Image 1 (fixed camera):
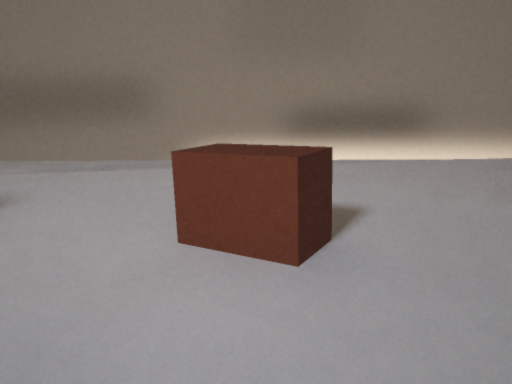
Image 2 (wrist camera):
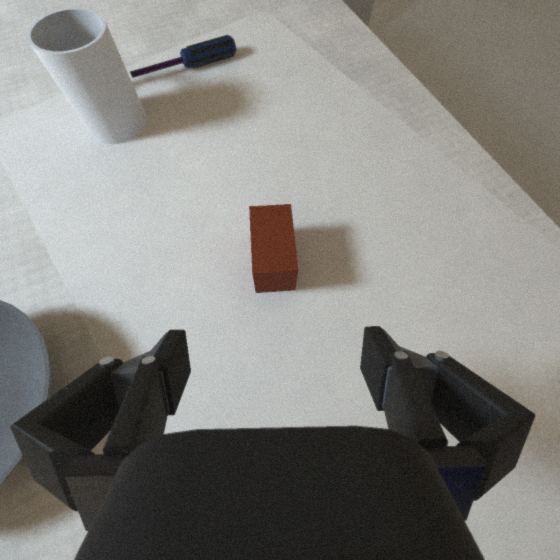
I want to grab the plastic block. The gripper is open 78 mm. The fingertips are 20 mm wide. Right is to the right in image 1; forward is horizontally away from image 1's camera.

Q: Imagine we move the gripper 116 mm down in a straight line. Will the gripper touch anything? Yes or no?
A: No
